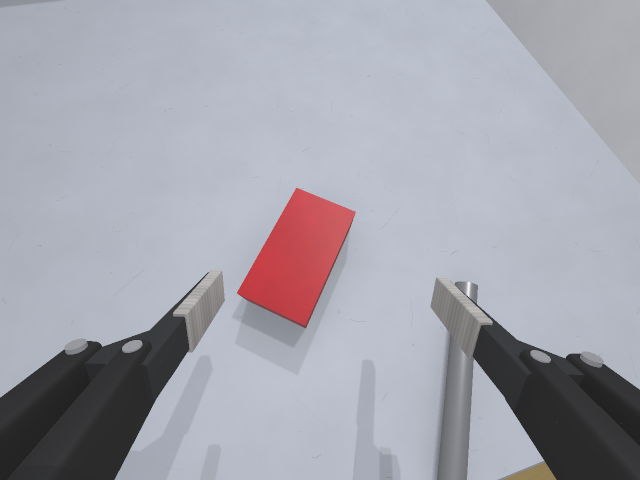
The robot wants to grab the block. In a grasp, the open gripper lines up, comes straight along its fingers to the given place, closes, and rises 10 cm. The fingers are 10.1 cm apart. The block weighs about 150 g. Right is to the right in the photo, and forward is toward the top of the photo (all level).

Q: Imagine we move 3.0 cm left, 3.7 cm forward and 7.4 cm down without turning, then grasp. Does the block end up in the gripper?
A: Yes.

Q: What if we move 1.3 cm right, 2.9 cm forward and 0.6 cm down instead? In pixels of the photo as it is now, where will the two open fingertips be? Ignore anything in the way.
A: [258, 234] and [442, 241]

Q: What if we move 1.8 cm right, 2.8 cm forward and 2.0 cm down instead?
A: [271, 245] and [440, 250]

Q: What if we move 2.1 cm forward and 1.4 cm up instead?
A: [221, 234] and [438, 242]

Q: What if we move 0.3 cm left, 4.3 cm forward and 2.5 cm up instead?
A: [213, 179] and [436, 188]

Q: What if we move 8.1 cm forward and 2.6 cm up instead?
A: [229, 113] and [429, 122]

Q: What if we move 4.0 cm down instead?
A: [243, 298] and [404, 303]

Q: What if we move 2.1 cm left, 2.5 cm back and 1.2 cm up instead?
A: [152, 340] and [403, 346]

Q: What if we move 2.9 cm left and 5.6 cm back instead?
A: [129, 425] and [383, 430]
